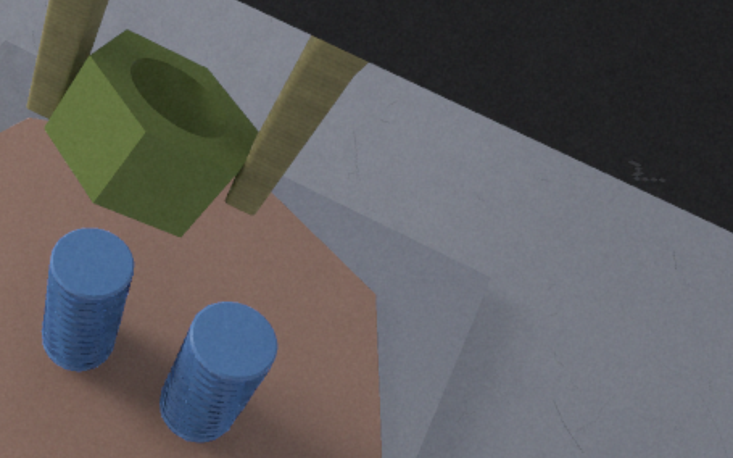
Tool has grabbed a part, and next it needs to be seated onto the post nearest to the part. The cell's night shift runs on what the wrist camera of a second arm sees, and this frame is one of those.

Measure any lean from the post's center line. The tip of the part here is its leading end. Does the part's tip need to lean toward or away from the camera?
It needs to lean away from the camera.

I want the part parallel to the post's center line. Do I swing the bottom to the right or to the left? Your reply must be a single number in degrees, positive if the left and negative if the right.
-22

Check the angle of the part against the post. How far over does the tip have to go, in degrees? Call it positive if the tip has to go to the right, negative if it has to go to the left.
+22°

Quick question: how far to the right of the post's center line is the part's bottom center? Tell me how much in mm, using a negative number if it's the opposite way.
2.6

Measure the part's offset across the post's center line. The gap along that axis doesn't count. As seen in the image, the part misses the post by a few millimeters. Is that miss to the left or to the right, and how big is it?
To the right, 2.6 mm
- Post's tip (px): x=92, y=261
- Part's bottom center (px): x=128, y=165
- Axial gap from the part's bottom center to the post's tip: 27.8 mm
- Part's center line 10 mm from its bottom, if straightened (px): x=138, y=120
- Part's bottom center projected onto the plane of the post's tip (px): x=106, y=263
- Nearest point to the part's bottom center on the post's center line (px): x=111, y=163
